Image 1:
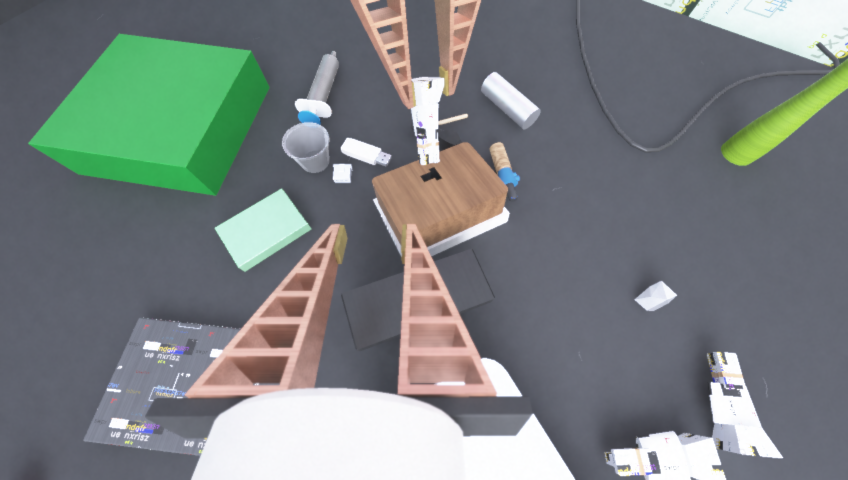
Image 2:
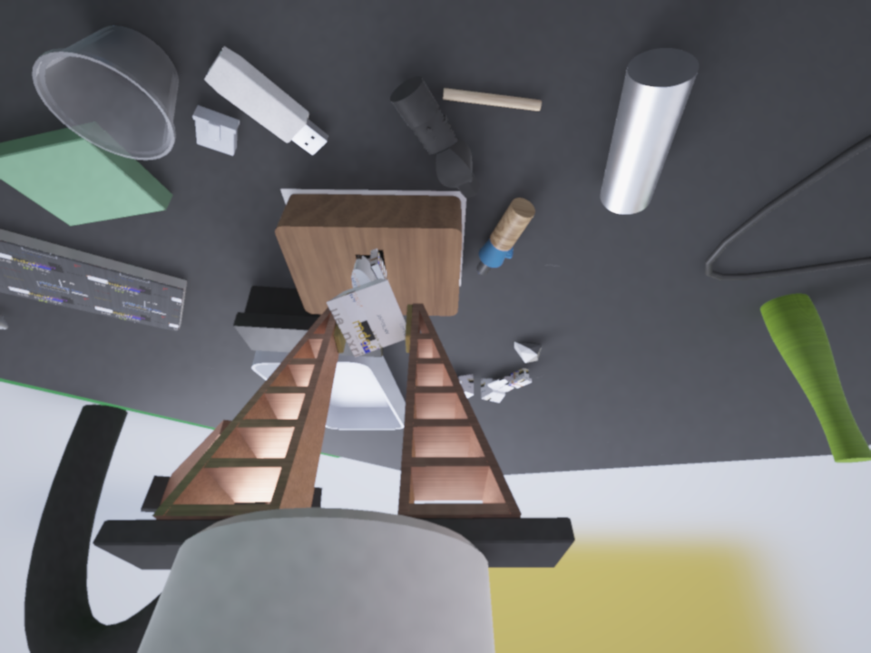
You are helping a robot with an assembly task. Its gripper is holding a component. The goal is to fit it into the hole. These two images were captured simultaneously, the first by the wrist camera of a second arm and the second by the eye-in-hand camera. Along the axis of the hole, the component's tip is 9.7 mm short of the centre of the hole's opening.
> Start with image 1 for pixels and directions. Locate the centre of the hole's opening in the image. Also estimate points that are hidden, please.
(430, 175)

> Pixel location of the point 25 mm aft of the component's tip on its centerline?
(425, 132)

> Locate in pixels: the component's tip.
(427, 162)

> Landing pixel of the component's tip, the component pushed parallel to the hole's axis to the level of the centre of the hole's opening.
(428, 170)

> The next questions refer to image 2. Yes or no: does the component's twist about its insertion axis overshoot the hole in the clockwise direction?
No

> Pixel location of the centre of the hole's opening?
(370, 260)

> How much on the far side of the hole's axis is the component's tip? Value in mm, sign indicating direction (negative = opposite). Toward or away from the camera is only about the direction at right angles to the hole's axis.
-6

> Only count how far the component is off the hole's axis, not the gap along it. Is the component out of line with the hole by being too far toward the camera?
Yes

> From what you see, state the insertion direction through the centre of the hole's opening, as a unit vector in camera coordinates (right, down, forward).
[0.02, -0.78, 0.62]

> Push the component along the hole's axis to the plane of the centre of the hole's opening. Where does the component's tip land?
(371, 251)

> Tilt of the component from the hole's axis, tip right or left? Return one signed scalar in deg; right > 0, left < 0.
-4

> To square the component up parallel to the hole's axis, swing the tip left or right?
Right

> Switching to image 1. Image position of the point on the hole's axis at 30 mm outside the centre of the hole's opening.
(428, 148)

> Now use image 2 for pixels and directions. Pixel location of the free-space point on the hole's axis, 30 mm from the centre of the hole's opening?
(363, 300)

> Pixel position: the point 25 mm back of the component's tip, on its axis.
(369, 282)

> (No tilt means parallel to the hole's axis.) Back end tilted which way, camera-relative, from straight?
Toward the camera.

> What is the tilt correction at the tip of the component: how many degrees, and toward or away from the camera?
25° toward the camera

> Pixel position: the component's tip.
(369, 264)
